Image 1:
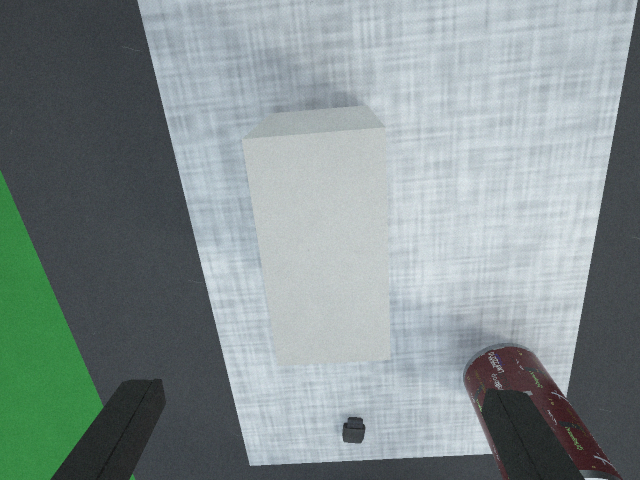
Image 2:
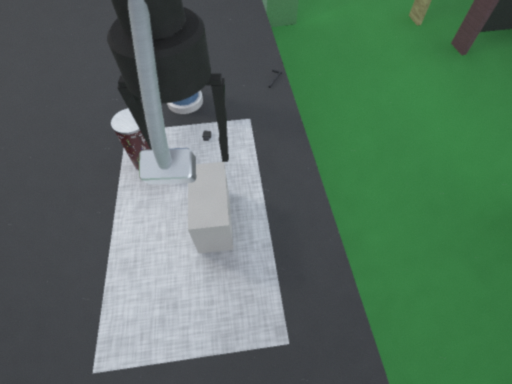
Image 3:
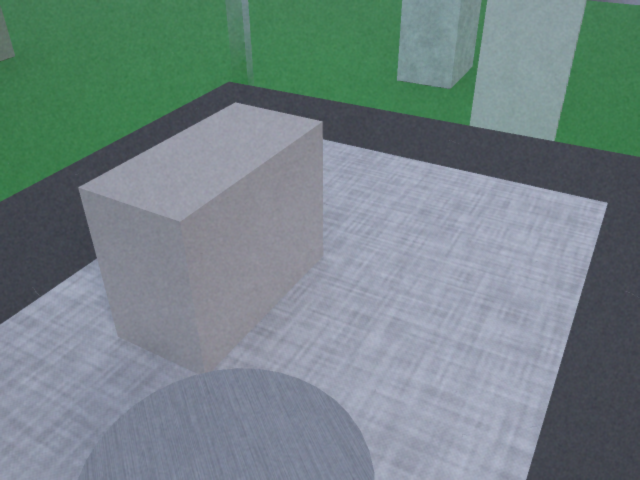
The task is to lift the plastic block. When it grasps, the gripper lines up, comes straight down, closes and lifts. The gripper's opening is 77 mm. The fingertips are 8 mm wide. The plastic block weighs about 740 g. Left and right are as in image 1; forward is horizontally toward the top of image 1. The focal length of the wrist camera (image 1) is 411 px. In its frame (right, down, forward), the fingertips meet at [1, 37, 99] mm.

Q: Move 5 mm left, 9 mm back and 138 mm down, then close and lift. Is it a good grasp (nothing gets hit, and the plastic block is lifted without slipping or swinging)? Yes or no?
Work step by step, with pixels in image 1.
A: Open fingertips: [250, 221] and [388, 224]
Their height above the table: 72 mm
Way in: clear.
The fingers overlap it by 27 mm from their tips.
Width at the pads: 65 mm
Once gripped, the pads press on it about 5° from head-on.
Weight: about 740 g
Center of mass: [325, 226], 11 mm horizontally from the middle of where it's gripped
The pads can hold that.
Answer: Yes
